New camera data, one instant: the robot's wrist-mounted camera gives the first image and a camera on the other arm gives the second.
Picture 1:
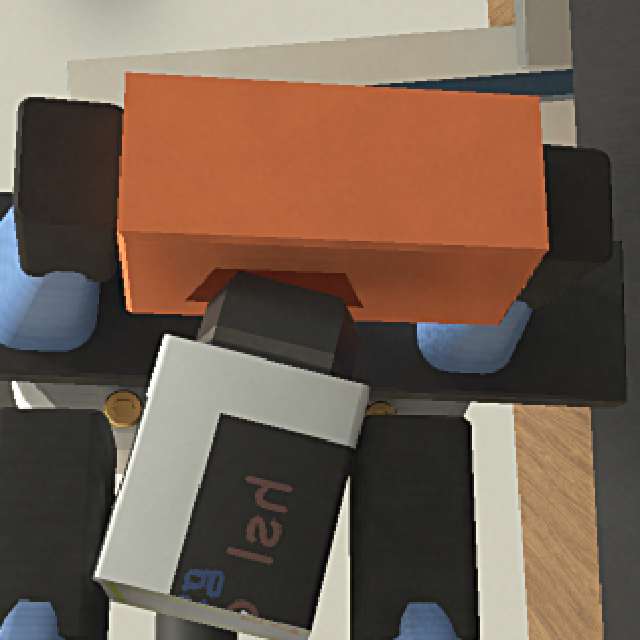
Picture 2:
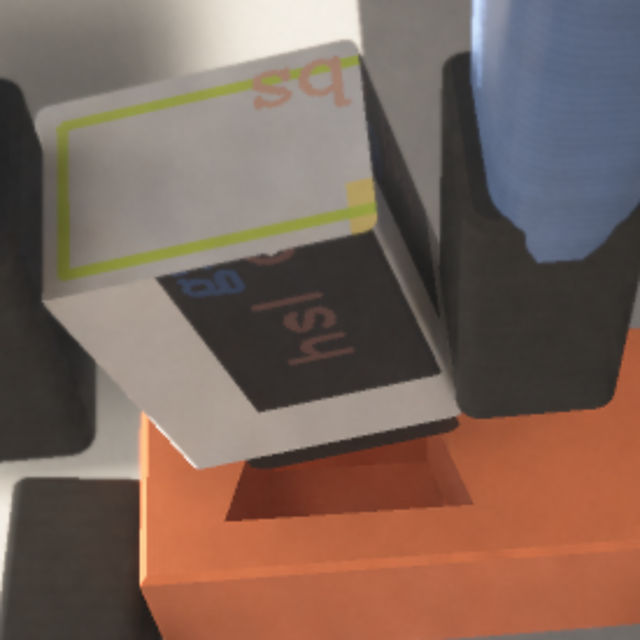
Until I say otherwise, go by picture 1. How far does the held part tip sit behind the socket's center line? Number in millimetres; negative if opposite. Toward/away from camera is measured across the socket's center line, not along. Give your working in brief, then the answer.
Picture 1: tip at (289, 295), socket at (277, 288)
Picture 2: tip at (357, 415), socket at (347, 461)
Let g be the gap along the axis, d the offset away from picture 1's camera, and s the offset to the right in picture 1
s ≈ 1.1 mm
In picture 1 it looks 0.6 mm out along the axis: 0.92 g + 0.39 d = 0.6
In picture 2 it looks 3.2 mm out along the axis: 0.45 g - 0.89 d + 0.03 s = 3.2
Solving: g = 1.8 mm, d = -2.7 mm
Answer: -2.7

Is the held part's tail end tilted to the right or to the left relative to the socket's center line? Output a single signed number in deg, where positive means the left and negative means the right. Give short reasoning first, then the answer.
Tip at (289, 295)
30 mm back along its center line: (203, 612)
If it were straight, that would be at (288, 622)
The difference has a component of 84.5 px to the left
At about 11.81 px/mm, that's 84.5 / 11.81 = 7.2 mm
Its tail end leans asin(7.2 / 30) = 14° that way, so its tip points to the right
Answer: 14

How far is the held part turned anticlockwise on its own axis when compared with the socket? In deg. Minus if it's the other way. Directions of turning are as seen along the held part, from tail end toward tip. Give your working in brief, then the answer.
Across its tip, its midline runs from (221, 278) to (357, 312)
Matched to the socket, that would run from (221, 277) to (357, 313)
So it's rolled about 2° anticlockwise
Answer: 2

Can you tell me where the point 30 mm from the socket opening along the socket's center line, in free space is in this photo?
(275, 606)

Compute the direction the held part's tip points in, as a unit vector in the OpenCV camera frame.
[0.23, -0.92, 0.31]

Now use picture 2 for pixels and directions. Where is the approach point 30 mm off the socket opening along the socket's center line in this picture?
(323, 208)

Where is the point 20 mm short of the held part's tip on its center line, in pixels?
(263, 267)

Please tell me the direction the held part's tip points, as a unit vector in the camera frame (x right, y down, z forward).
[0.15, 0.41, 0.90]

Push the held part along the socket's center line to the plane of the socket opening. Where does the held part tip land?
(358, 427)

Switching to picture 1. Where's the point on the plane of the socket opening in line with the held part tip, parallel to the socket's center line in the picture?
(289, 277)

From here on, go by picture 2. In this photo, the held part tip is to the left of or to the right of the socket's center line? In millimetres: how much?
1.0 mm right

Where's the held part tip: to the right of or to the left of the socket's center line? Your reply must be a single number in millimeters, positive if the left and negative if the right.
-1.0
